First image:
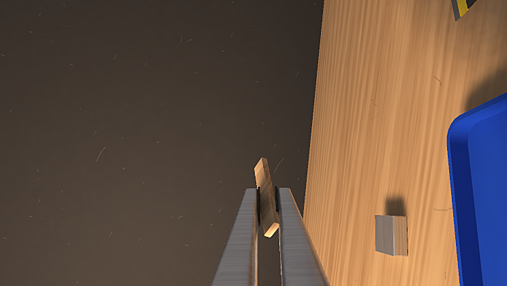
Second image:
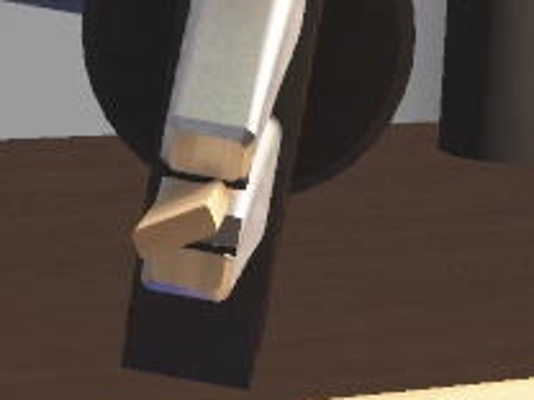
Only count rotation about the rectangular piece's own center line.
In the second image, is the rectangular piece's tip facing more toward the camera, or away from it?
Toward

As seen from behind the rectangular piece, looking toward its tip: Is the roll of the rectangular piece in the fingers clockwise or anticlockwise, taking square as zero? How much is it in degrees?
31 degrees clockwise

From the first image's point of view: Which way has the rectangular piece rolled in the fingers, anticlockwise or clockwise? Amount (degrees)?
31 degrees clockwise
